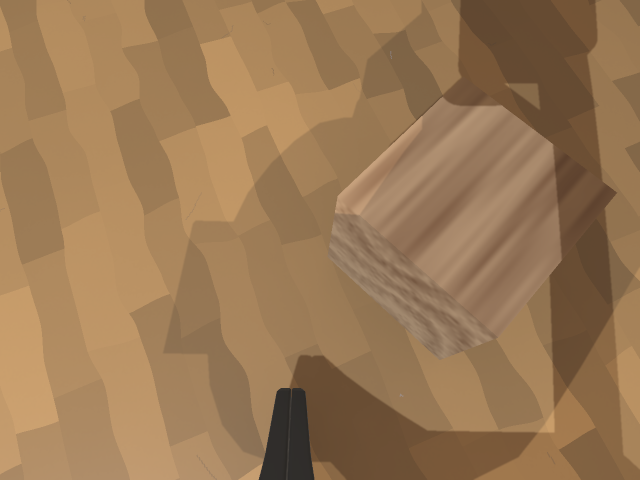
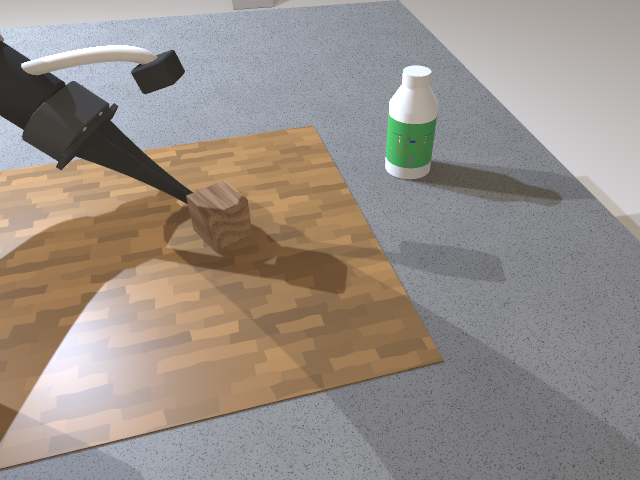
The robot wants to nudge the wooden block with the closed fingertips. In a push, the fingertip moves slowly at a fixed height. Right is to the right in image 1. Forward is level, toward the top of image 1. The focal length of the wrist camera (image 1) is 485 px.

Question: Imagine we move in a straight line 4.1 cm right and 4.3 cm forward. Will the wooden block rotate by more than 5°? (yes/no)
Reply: no

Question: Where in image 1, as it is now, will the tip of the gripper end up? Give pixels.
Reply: (434, 249)
